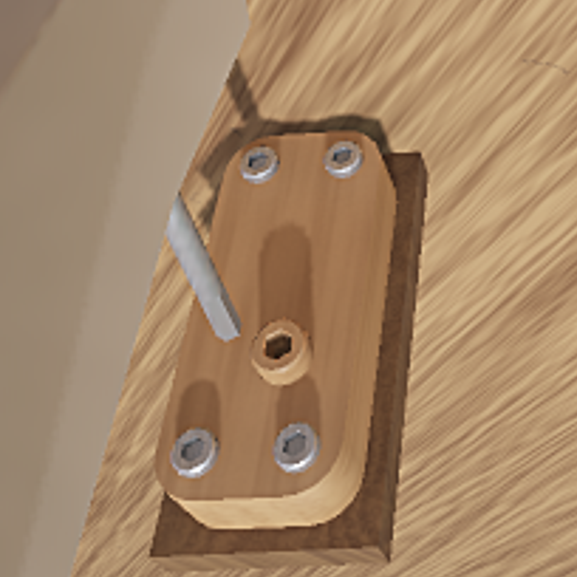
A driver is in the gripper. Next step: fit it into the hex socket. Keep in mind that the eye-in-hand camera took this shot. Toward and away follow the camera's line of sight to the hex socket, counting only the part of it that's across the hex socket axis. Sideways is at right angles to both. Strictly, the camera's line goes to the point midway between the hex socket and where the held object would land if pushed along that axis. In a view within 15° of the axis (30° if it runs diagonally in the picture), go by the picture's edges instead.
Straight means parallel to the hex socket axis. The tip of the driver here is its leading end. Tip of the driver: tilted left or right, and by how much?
Left by 5°
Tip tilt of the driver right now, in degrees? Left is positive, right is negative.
+5°
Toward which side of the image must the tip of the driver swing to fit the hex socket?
Right
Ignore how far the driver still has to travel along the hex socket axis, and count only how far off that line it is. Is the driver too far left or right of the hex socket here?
left
